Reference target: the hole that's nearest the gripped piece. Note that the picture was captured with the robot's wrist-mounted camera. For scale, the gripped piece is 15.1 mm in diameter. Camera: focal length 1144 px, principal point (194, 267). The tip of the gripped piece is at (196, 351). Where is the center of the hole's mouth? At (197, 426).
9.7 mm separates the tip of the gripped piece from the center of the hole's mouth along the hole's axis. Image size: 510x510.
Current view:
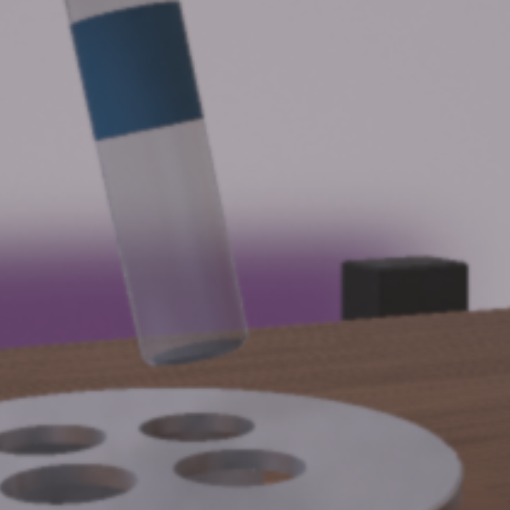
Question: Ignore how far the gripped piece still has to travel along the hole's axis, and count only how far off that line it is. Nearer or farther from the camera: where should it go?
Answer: nearer
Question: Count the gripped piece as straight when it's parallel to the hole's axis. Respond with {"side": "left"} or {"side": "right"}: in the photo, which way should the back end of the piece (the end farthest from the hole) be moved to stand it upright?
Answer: {"side": "right"}
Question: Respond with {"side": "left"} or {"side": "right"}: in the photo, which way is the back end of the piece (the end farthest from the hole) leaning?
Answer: {"side": "left"}
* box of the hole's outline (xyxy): [138, 412, 255, 441]
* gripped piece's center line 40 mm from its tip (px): (135, 65)
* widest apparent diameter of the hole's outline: 116 px
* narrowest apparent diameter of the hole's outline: 29 px
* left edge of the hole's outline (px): (138, 427)
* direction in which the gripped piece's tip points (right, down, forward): [0.20, 0.97, 0.12]
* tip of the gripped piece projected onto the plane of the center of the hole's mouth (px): (198, 420)
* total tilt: 10.6 degrees
